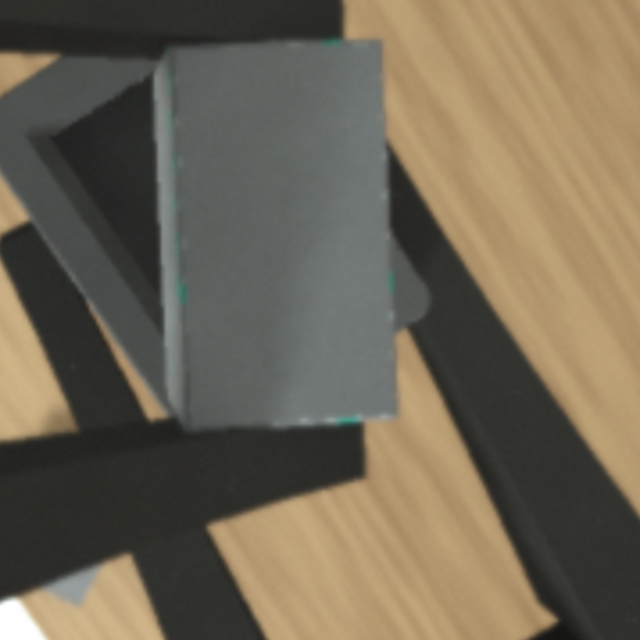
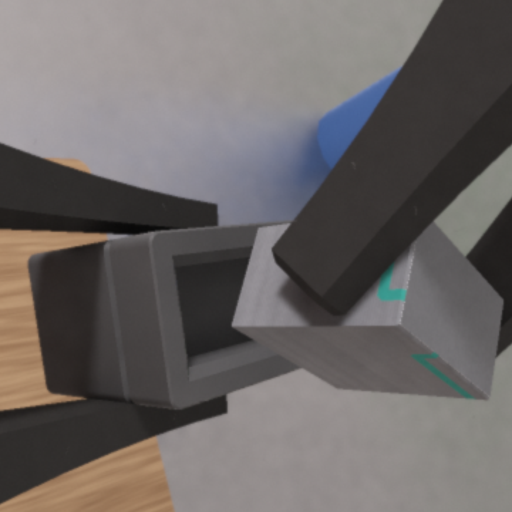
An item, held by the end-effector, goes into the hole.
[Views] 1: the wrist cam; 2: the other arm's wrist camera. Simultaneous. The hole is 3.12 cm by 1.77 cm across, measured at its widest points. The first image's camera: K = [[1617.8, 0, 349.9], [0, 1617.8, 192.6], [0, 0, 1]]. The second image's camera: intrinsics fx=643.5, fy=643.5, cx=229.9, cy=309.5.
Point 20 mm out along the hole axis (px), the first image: x=225, y=220
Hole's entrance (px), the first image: x=207, y=215
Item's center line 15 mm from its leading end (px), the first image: x=266, y=232

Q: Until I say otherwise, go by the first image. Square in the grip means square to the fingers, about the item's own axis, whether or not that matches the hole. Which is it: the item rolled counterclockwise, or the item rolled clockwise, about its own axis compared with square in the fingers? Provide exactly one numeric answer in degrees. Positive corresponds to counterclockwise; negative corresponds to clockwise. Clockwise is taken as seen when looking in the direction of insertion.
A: 0
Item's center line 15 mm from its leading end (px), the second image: x=375, y=312
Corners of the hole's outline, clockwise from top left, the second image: x=182, y=266, x=296, y=250, x=306, y=336, x=196, y=367
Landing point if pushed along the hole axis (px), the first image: x=234, y=226

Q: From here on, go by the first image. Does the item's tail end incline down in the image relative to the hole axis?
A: No
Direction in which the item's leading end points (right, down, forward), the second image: [-0.73, 0.02, 0.69]

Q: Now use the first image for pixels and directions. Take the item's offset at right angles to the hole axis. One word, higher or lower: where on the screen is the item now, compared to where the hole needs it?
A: lower
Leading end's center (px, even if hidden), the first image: x=249, y=231
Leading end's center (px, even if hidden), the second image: x=298, y=313
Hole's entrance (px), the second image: x=250, y=304
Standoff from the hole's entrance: 14 mm
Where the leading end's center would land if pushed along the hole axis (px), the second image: x=242, y=315
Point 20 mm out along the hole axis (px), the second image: x=337, y=300

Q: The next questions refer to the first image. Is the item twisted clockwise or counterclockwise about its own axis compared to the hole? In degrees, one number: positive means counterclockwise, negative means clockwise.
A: -32

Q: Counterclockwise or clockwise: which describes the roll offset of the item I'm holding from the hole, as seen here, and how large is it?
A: Clockwise, 32°.
